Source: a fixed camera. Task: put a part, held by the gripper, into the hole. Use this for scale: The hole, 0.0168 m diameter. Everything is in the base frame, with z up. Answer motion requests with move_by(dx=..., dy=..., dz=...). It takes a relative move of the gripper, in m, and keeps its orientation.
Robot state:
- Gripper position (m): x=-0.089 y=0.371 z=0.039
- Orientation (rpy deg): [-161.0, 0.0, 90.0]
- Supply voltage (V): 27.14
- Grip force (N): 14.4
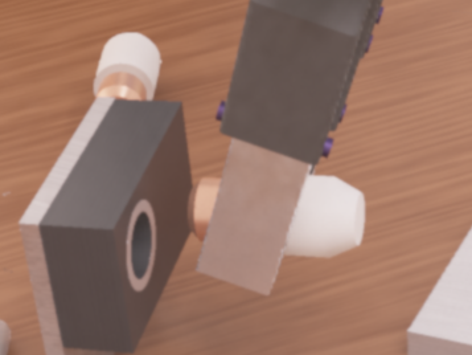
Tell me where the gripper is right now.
x=-0.089 y=0.371 z=0.039
